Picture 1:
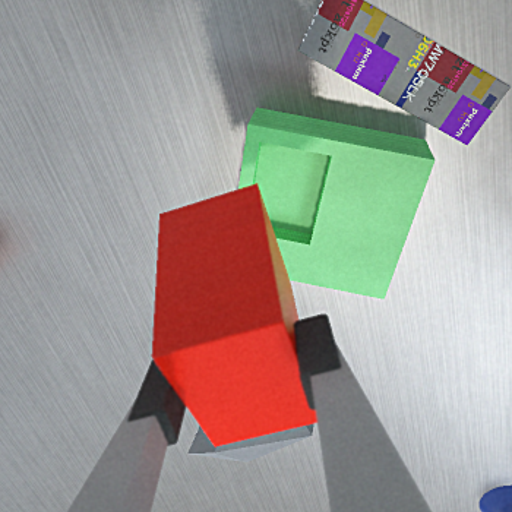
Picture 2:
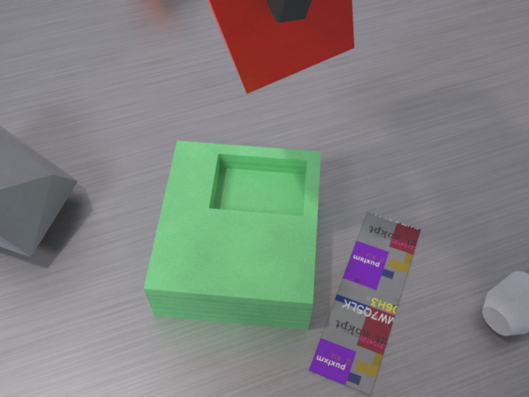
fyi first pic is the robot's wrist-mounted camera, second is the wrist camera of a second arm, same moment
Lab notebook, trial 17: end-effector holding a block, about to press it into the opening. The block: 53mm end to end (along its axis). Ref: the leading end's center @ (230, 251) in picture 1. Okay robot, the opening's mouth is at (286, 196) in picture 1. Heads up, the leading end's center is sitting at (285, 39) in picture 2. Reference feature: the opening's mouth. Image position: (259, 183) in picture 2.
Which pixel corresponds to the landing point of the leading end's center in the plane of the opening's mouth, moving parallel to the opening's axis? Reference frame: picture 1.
(259, 171)
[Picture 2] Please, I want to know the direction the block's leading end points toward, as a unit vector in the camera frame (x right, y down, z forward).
[0.17, 0.33, 0.93]
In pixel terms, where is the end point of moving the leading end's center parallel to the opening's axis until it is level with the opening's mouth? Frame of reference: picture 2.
(279, 161)
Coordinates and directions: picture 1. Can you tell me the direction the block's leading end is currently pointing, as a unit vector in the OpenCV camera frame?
[-0.08, -0.71, 0.70]
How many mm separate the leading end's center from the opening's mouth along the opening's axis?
70 mm
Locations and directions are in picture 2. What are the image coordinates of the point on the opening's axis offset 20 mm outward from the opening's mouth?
(259, 155)
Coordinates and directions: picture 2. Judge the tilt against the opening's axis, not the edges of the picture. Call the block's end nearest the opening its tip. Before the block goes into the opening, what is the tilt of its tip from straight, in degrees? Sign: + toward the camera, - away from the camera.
-14°
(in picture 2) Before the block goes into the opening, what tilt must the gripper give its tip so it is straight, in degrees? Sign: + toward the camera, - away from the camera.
+14°
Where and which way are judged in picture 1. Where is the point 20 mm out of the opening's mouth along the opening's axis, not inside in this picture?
(281, 215)
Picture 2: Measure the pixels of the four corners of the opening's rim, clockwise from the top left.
(218, 153), (307, 160), (303, 216), (208, 208)
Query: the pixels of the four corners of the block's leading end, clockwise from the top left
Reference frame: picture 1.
(159, 213), (257, 182), (291, 283), (207, 306)
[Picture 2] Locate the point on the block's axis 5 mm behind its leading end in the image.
(283, 30)
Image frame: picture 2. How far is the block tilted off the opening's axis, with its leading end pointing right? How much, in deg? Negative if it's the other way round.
10
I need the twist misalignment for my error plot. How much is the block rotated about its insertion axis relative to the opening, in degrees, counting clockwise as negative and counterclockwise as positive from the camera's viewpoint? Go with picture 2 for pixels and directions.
25°
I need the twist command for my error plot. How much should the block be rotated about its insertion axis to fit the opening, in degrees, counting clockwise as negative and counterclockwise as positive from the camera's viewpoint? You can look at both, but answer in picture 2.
-25°
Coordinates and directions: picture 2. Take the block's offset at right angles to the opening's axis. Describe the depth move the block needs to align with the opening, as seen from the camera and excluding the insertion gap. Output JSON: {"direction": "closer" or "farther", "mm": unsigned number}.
{"direction": "closer", "mm": 12}
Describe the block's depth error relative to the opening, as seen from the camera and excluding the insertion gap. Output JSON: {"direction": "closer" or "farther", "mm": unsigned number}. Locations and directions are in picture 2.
{"direction": "farther", "mm": 12}
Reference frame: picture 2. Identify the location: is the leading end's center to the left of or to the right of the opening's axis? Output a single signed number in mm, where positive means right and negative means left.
9
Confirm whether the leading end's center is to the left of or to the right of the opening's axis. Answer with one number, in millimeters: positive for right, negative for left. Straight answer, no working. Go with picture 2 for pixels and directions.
9
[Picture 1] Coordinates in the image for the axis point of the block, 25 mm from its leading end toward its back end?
(236, 309)
